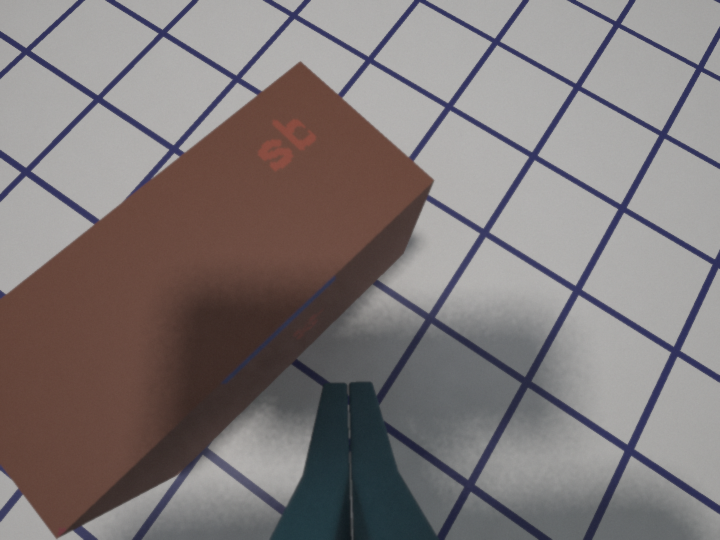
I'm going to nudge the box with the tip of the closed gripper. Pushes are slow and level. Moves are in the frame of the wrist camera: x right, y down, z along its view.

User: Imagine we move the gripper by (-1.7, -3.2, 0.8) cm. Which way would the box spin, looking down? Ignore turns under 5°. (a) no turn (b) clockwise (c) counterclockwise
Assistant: c
